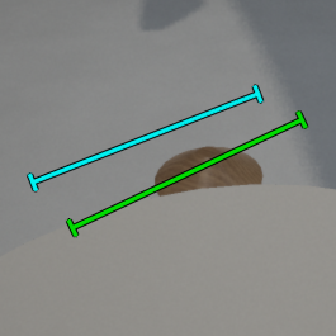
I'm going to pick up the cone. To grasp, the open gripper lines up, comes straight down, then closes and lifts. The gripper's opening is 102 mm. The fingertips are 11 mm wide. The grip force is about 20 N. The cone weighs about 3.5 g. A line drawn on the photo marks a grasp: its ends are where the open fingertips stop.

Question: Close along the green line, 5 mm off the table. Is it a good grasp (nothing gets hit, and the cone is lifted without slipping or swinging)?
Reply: No.
